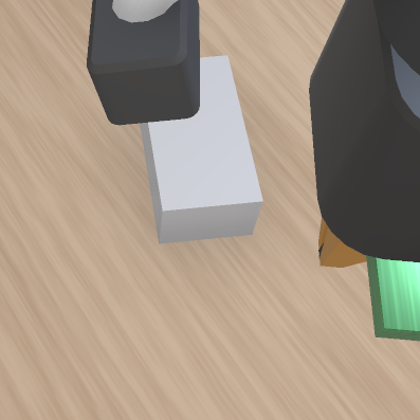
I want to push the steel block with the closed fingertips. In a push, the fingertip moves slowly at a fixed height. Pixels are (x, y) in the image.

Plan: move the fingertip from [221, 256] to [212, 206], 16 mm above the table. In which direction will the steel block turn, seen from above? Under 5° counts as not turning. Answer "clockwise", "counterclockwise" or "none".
none
